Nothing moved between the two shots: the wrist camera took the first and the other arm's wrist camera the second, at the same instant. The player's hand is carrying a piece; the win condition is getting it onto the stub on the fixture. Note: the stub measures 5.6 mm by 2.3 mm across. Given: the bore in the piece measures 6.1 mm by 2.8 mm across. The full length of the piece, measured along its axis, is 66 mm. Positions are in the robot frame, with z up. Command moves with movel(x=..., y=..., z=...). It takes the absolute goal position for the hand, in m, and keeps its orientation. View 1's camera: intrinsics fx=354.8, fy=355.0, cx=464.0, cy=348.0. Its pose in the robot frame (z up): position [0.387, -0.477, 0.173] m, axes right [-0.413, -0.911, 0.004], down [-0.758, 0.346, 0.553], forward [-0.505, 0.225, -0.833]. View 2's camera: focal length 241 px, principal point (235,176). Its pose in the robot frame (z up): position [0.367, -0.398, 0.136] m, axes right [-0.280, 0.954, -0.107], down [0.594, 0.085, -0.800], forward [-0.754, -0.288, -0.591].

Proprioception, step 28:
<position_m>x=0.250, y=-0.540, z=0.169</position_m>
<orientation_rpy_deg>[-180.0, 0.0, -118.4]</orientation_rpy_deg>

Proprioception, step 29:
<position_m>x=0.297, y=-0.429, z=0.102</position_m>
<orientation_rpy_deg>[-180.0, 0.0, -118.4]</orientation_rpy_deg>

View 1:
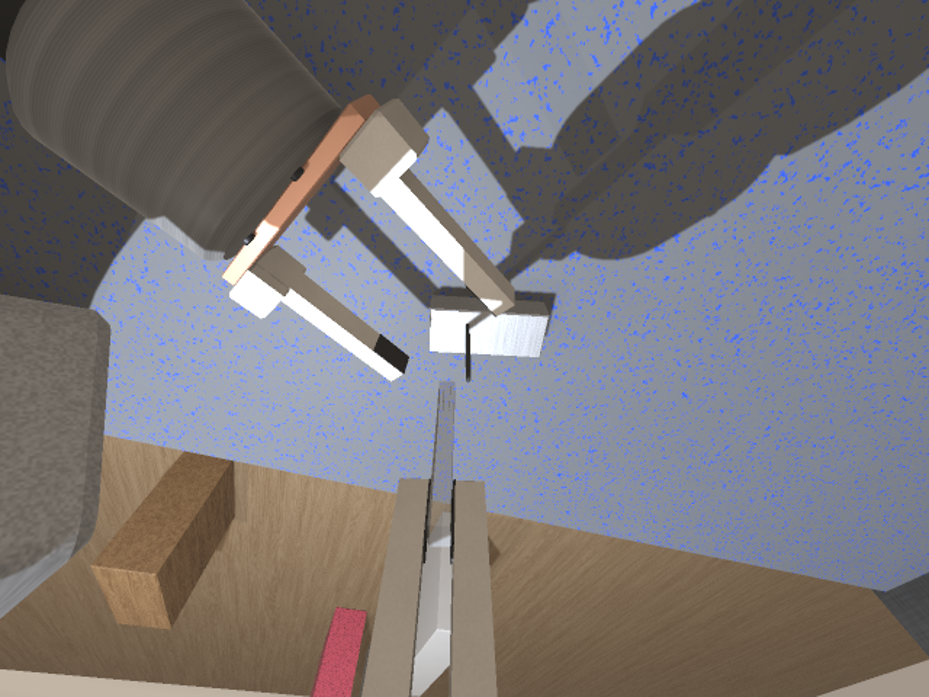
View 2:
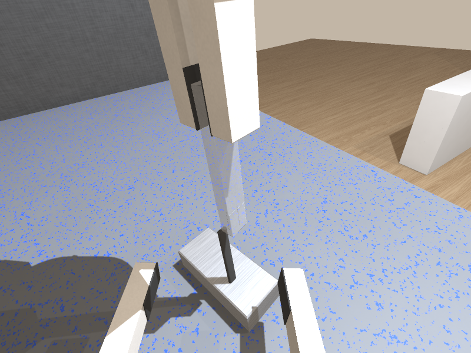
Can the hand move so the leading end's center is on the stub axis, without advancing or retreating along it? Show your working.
Now at x=0.297, y=-0.429, z=0.102
Move by x=-0.004, y=-0.009, z=0.000
x: 0.297 - 0.004 = 0.293
y: -0.429 - 0.009 = -0.438
z: 0.102 + 0.000 = 0.102
=> movel(x=0.293, y=-0.438, z=0.102)
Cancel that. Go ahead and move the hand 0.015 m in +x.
movel(x=0.312, y=-0.429, z=0.102)
